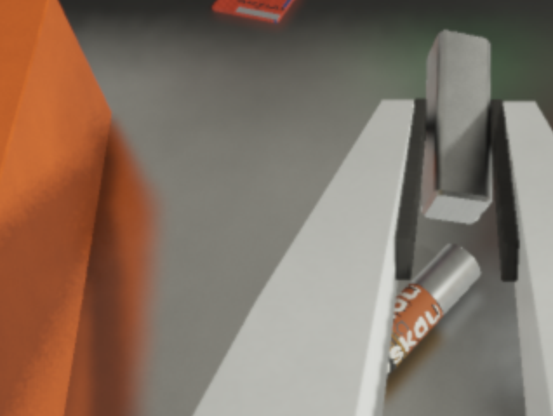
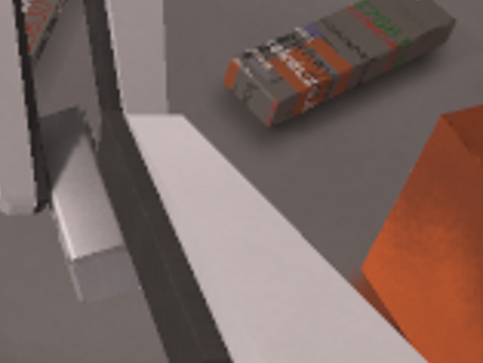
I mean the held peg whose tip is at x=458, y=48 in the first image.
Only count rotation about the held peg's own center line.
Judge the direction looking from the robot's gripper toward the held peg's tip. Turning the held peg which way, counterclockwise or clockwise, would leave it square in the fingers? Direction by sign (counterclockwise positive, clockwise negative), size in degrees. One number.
17
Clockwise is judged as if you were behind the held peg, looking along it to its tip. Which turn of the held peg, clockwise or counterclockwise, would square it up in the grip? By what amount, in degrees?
17° counterclockwise
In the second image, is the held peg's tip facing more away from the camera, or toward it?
Toward
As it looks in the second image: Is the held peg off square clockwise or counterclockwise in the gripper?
Counterclockwise
